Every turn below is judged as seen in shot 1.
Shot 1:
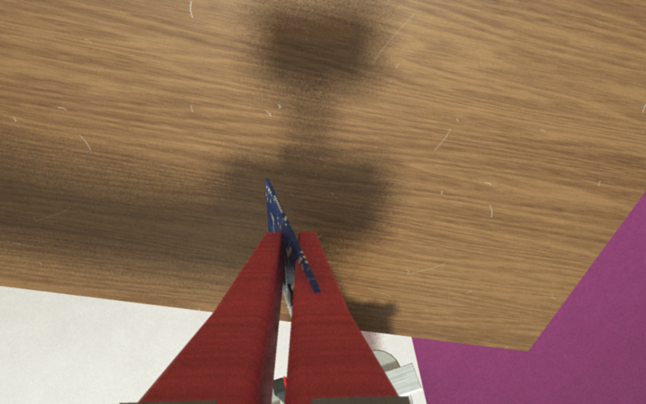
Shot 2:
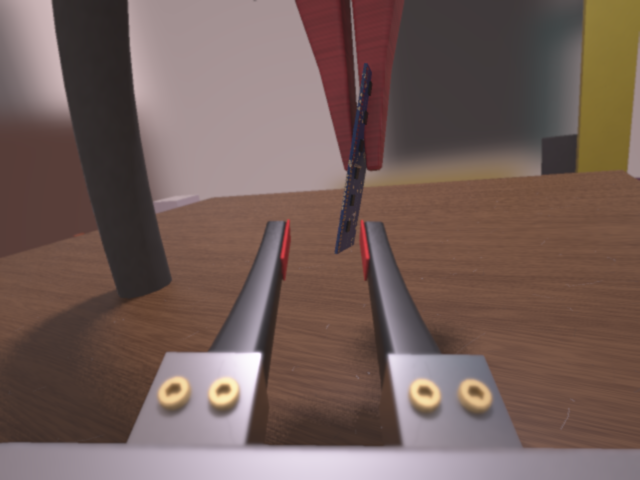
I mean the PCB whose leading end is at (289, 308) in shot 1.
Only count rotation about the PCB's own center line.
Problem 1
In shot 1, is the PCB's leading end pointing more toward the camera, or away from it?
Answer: away
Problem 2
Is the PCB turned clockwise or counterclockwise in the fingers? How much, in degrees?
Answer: 14 degrees counterclockwise
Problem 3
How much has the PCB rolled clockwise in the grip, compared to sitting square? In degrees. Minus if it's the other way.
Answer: -14
